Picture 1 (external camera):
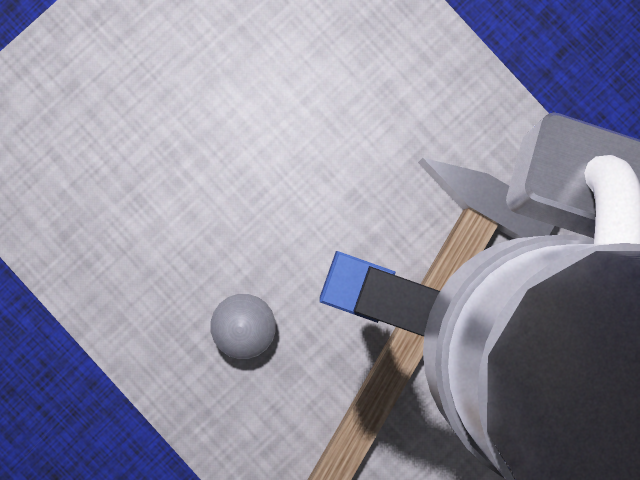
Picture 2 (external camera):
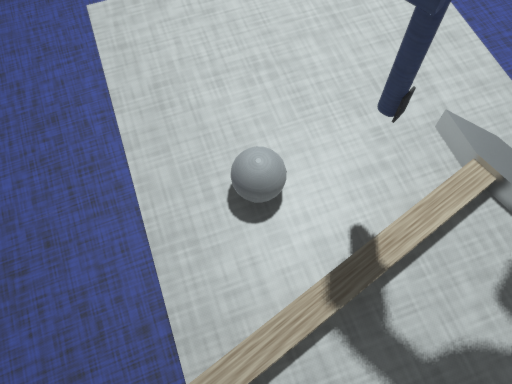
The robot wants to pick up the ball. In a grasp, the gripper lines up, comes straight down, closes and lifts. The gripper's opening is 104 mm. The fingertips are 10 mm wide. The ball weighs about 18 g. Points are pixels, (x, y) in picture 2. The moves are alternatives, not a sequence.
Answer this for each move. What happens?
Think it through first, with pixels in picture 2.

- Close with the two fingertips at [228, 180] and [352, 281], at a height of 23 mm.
Way in: a finger hits the ball at [232, 171].
Answer: A finger hits the ball on the way in.

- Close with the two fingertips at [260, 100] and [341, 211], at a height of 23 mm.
Way in: clear.
Between the pads: nothing. They close 8 mm to the side of it.
Answer: The fingers miss it, and close on air.

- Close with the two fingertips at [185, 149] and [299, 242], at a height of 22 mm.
Way in: clear.
The fingers overlap it by 9 mm from their tips.
They meet a corner or a slope.
That's too steep for friction to hold.
Answer: It slips out as the fingers close.

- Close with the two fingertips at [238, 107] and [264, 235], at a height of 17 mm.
Way in: clear.
The fingers overlap it by 21 mm from their tips.
Width at the pads: 38 mm
Once gripped, the pads press on it head-on.
Weight: about 18 g
Center of mass: [258, 174], 4 mm horizontally from the middle of where it's gripped
The pads can hold that.
Answer: It's held firmly, and lifts cleanly.

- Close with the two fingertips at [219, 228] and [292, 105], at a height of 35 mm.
Way in: clear.
The fingers overlap it by 4 mm from their tips.
They meet a corner or a slope.
That's too steep for friction to hold.
Answer: It slips out of the fingers as they lift.

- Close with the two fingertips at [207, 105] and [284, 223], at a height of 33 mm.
Way in: clear.
The fingers overlap it by 6 mm from their tips.
They meet a corner or a slope.
That's too steep for friction to hold.
Answer: It slips out of the fingers as they lift.
